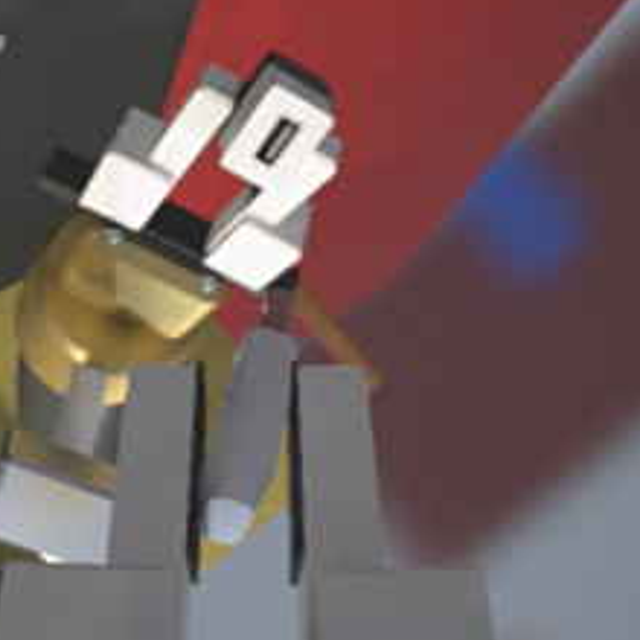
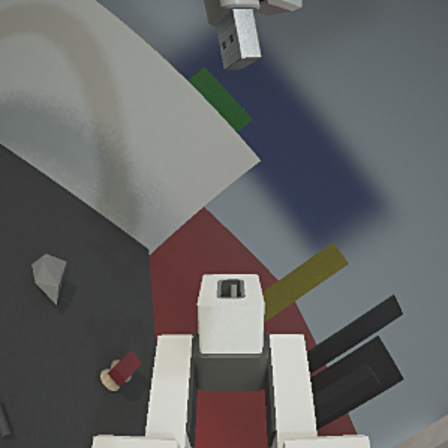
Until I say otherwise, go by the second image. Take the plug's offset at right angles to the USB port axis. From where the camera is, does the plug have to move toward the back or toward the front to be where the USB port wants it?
back
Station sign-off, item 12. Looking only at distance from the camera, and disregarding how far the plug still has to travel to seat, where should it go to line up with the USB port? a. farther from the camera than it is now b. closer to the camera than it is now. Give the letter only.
a
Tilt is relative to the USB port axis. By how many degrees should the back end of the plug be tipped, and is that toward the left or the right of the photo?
7.8°, toward the right.
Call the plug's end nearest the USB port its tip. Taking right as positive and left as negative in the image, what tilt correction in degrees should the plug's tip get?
-7.8°
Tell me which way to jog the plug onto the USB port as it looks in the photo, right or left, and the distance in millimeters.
Left, 3.0 millimeters
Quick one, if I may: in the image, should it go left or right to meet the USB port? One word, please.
left
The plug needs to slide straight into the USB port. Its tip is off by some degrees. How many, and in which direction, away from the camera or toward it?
4.2 degrees, away from the camera.
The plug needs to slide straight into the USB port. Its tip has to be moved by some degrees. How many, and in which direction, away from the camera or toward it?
4.2 degrees, toward the camera.
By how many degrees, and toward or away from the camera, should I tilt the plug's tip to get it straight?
4.2 degrees, toward the camera.
